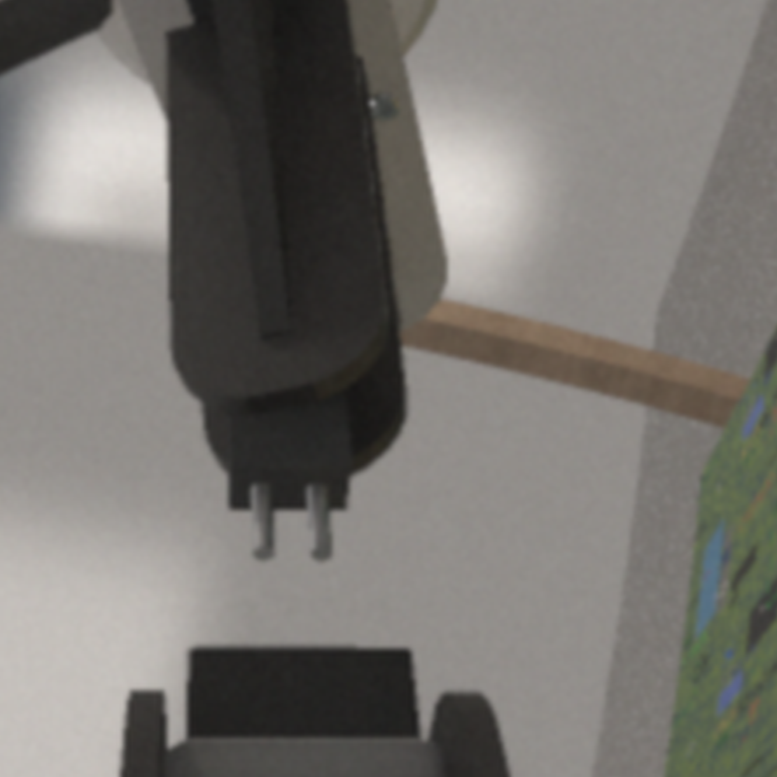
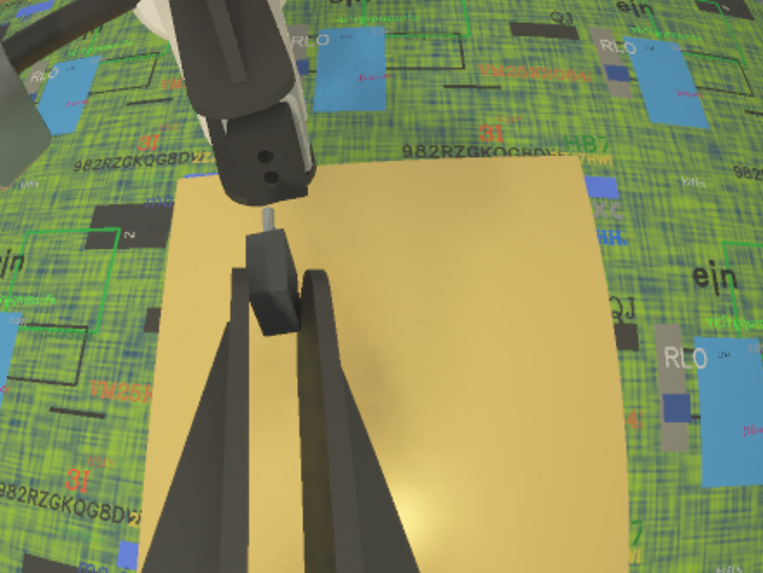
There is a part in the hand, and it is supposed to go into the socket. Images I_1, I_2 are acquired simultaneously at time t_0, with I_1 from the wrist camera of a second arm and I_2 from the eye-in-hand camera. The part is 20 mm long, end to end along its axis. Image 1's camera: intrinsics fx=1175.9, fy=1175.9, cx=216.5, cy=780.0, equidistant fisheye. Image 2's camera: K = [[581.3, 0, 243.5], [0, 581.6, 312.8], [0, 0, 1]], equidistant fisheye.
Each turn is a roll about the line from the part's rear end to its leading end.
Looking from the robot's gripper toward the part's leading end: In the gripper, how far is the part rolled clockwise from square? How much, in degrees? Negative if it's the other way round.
-16.6
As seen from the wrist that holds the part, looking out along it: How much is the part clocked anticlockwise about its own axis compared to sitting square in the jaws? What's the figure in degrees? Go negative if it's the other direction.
16.6
